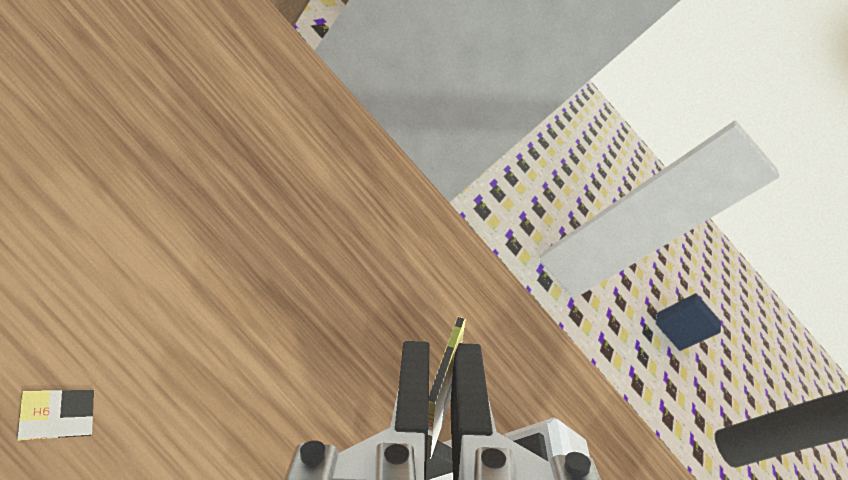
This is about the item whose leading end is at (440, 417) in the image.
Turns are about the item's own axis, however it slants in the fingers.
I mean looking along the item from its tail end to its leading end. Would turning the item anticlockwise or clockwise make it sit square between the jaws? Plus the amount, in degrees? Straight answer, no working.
anticlockwise, 17°
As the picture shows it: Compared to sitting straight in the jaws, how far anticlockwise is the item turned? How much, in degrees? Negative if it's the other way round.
-17
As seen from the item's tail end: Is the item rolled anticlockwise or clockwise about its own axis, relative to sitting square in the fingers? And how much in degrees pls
clockwise, 17°
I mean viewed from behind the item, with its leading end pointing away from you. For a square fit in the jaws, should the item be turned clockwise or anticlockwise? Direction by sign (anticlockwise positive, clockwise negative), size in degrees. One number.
17
